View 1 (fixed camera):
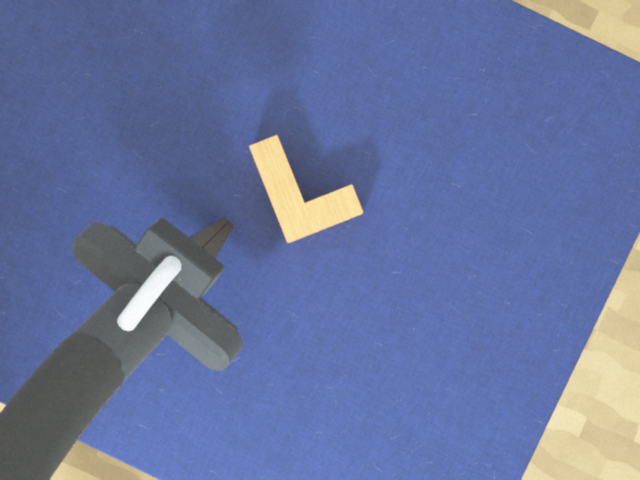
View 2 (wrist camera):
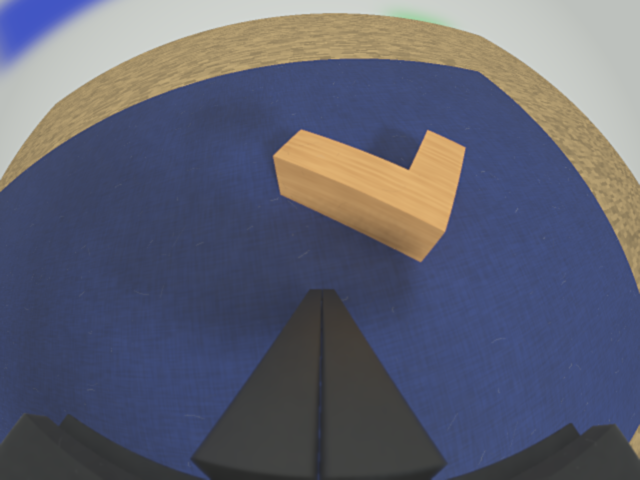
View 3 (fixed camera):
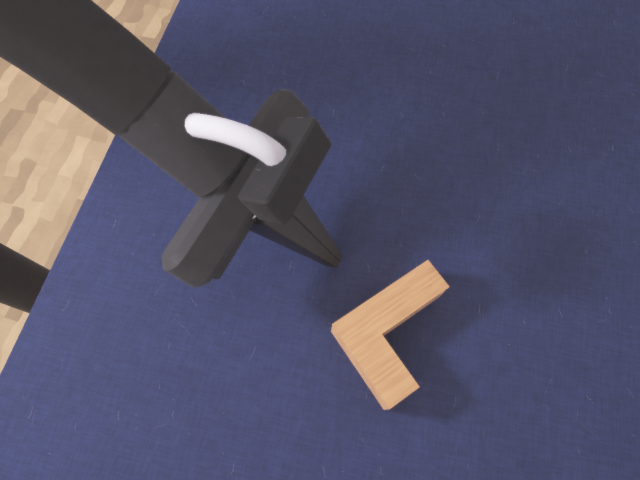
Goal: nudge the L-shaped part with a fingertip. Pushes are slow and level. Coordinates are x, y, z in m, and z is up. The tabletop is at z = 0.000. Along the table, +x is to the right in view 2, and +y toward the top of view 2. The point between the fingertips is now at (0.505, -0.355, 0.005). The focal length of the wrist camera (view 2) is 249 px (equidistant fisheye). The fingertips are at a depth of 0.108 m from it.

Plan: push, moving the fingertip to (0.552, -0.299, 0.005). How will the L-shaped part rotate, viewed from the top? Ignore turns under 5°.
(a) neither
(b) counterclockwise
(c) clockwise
b
